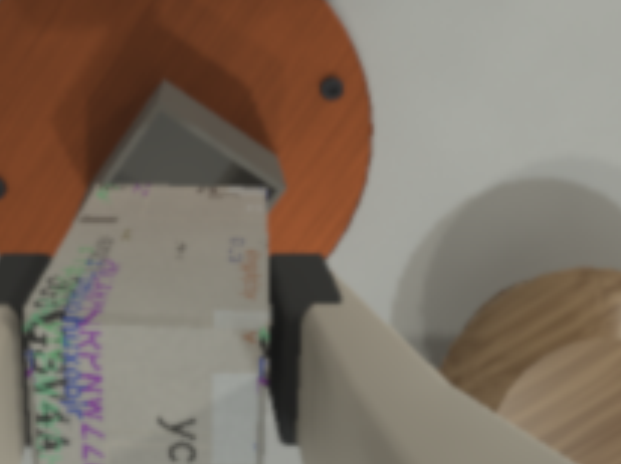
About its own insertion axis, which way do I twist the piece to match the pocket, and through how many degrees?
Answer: Clockwise, through 34 degrees.

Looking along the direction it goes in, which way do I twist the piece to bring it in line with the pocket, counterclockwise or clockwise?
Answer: Twist it 34° clockwise.

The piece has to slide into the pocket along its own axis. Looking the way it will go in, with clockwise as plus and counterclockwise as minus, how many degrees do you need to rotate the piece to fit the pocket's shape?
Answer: +34°

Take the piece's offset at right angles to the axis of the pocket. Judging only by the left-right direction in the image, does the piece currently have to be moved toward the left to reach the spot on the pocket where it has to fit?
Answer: Yes

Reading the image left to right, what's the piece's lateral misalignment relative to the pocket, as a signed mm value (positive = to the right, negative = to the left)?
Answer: +1 mm

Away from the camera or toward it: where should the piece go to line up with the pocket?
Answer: Away from it

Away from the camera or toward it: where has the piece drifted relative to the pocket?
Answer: Toward it

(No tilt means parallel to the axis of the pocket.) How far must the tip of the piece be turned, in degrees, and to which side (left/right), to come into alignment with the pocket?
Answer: 3 degrees, left
